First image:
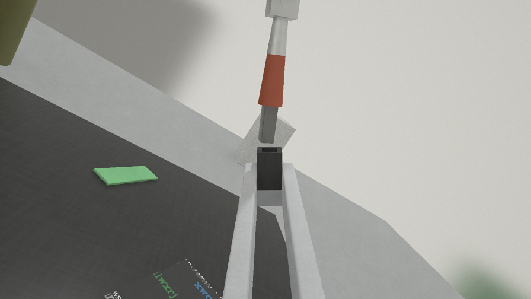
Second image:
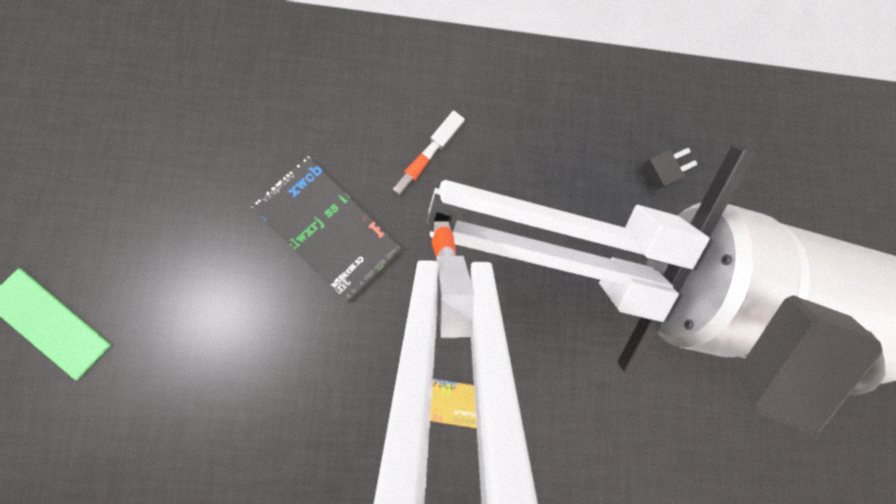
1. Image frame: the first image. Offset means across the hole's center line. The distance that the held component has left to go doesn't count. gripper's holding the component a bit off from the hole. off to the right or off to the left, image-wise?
to the left
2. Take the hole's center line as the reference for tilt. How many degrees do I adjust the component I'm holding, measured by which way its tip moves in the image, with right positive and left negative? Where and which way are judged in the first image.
7°
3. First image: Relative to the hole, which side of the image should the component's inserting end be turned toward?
Right
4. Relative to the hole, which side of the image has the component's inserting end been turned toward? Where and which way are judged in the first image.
Left
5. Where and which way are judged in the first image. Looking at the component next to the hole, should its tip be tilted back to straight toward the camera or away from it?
Its tip should be tilted back toward the camera.
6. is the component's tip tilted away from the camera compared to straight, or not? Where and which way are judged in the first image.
yes
